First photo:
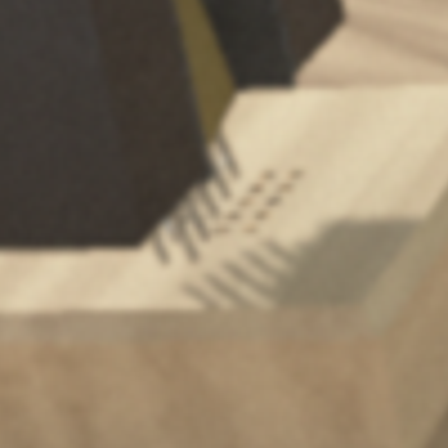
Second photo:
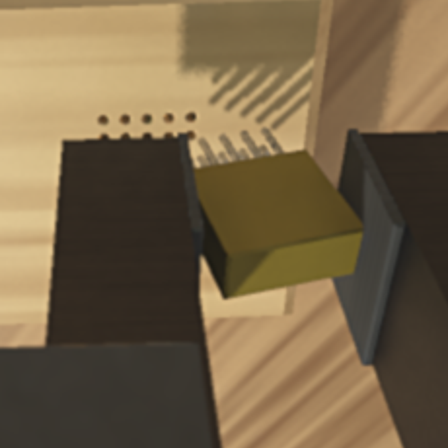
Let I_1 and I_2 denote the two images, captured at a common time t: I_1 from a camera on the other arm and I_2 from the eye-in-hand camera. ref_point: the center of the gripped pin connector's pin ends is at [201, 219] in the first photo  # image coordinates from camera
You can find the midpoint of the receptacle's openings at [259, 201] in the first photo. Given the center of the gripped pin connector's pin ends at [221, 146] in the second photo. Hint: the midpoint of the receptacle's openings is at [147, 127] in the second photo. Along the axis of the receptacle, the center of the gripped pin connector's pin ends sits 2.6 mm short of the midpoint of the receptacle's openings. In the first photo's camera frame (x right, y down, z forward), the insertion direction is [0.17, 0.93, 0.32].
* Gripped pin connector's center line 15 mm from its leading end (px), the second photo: [275, 234]
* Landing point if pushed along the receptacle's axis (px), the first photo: [208, 248]

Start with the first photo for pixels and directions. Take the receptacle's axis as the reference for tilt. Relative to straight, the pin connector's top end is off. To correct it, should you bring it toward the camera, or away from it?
away

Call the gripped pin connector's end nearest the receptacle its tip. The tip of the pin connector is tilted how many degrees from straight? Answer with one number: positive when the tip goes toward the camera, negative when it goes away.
-11°

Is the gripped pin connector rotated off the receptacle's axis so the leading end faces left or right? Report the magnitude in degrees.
Right, 8°

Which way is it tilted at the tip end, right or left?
right
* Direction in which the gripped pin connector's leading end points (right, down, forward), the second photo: [-0.25, -0.55, 0.80]
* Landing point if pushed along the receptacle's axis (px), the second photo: [219, 133]

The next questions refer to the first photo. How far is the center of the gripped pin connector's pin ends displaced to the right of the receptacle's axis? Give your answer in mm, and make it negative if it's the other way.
-4.8

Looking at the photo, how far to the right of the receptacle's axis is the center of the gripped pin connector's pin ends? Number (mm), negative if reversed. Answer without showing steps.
-4.8
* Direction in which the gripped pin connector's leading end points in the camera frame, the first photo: [0.28, 0.82, 0.50]

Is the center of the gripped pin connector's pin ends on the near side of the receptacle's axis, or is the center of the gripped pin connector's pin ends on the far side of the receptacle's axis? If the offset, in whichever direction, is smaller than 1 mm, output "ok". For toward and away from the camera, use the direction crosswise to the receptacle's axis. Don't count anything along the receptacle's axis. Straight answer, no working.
Near side
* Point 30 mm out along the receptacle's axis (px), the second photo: [164, 324]

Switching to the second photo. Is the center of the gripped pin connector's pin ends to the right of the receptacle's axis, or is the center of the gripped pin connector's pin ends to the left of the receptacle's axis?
Right

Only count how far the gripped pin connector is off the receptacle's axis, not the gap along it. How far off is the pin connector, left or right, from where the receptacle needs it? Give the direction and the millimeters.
8.1 mm right

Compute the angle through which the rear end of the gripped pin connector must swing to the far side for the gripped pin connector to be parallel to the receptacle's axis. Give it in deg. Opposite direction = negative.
-5

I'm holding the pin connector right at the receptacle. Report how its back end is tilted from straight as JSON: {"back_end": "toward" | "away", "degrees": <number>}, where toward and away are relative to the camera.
{"back_end": "away", "degrees": 5}
